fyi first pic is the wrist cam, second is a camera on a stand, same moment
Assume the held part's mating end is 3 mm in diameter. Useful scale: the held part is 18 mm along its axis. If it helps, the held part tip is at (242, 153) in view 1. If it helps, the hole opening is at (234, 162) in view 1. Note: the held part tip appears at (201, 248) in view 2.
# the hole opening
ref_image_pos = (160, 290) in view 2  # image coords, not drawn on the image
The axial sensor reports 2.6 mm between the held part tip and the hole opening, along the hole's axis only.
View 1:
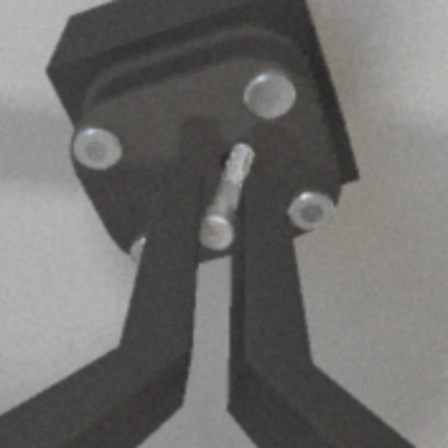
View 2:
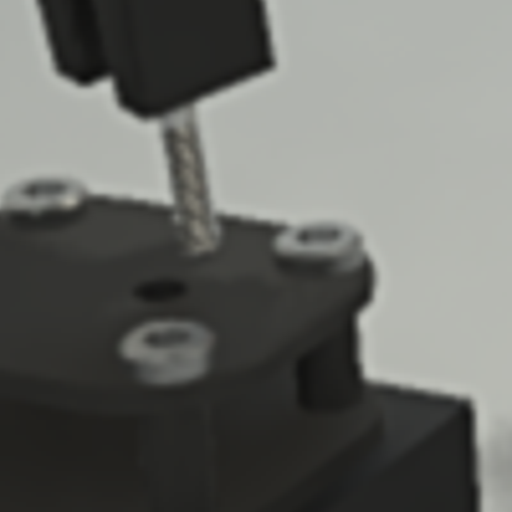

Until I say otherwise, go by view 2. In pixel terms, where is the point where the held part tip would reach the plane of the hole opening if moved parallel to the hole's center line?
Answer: (203, 281)
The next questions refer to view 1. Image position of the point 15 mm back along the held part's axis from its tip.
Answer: (220, 217)
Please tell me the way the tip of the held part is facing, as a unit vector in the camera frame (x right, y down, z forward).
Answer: [0.24, -0.46, 0.85]
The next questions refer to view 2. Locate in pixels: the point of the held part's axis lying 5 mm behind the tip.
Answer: (189, 182)
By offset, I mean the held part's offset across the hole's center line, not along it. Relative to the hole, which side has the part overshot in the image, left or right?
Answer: Right
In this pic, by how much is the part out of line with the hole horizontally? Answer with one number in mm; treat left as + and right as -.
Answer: -3.2 mm
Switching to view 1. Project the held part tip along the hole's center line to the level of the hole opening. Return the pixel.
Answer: (242, 143)
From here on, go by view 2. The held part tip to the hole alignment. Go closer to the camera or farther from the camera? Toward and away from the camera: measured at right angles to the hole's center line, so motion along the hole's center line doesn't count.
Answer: Closer
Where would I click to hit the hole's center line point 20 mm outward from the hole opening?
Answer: (136, 32)
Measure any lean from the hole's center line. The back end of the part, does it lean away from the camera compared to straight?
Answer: Yes
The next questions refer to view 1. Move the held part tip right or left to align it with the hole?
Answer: Left
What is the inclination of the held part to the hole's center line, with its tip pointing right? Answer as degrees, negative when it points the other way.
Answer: 11
